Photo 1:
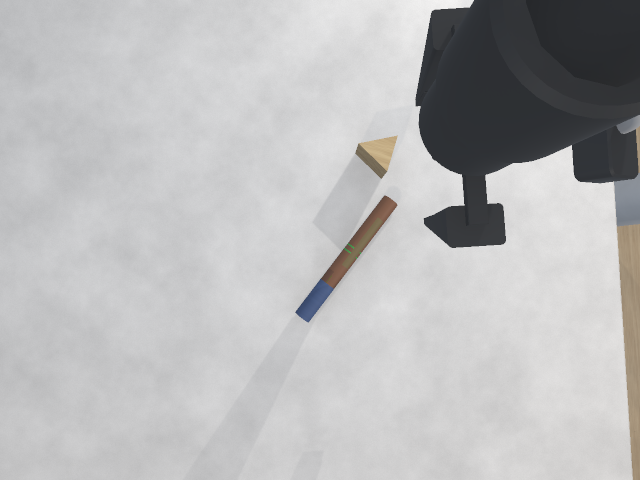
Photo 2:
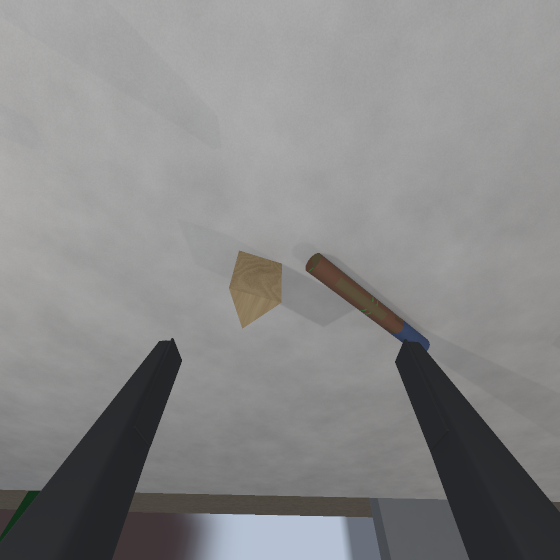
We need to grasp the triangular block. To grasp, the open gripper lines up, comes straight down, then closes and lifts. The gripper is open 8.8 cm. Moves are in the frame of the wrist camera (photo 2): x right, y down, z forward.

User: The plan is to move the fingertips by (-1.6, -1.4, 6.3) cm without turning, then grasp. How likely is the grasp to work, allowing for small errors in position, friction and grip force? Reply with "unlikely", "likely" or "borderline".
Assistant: likely

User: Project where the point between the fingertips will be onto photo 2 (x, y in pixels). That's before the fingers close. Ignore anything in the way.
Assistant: (259, 302)

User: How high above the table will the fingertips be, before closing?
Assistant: 4.1 cm

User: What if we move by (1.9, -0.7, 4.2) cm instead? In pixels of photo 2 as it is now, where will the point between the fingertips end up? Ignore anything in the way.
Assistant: (319, 318)

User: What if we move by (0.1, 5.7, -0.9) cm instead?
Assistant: (291, 512)

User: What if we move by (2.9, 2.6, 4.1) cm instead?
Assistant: (337, 377)

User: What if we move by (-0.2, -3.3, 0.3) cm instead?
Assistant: (283, 268)
